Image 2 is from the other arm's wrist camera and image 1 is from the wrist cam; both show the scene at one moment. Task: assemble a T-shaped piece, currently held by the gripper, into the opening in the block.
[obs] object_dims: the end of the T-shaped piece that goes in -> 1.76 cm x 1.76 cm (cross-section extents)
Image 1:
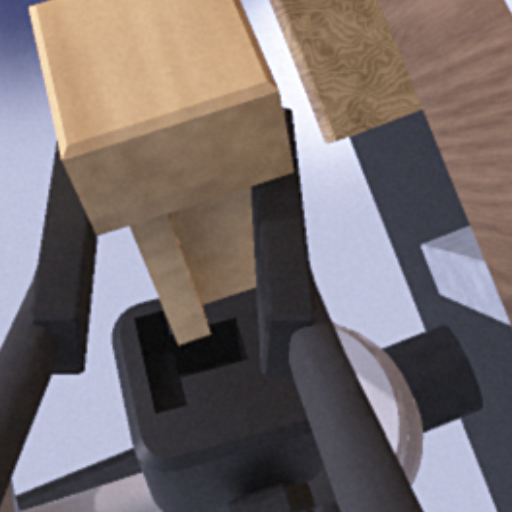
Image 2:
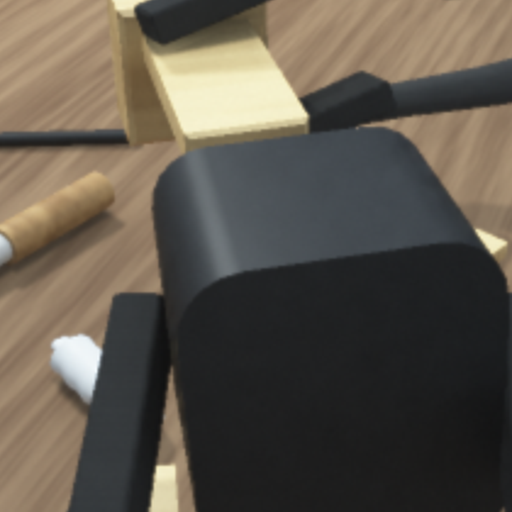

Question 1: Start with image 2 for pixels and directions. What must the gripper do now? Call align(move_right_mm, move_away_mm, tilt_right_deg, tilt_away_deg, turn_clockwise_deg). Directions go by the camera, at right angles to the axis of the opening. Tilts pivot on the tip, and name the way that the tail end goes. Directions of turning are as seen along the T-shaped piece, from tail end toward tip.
align(-0.9, -6.2, 3, 6, 1)
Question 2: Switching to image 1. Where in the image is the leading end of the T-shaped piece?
(219, 278)
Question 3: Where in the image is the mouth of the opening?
(193, 351)
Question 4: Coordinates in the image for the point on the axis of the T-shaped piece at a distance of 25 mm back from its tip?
(191, 191)
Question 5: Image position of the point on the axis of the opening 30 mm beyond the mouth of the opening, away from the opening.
(180, 277)
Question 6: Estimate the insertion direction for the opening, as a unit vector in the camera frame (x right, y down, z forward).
[0.06, 0.63, 0.77]
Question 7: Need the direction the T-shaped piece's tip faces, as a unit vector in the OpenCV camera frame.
[0.16, 0.66, 0.73]
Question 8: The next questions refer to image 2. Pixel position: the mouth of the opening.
(266, 246)
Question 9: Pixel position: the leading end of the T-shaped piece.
(250, 182)
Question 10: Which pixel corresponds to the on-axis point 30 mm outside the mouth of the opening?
(232, 149)
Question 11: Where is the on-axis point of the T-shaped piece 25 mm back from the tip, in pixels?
(215, 109)
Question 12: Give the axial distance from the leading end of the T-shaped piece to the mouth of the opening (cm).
3.1
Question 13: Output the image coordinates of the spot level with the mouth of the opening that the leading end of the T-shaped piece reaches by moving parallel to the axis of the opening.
(288, 286)
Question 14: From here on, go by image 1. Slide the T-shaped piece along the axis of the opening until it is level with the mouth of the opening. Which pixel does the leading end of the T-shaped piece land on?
(227, 354)
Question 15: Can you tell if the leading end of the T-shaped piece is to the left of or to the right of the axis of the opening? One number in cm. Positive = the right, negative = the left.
0.6
